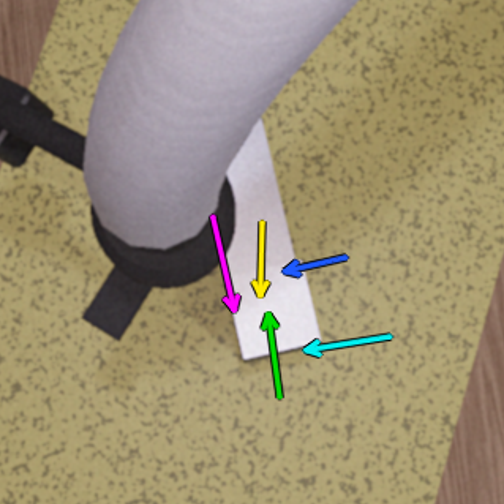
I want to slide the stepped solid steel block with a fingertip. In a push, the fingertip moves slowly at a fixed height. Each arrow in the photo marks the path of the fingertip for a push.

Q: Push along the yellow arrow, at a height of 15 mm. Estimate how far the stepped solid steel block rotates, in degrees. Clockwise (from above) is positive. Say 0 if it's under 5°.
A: 0
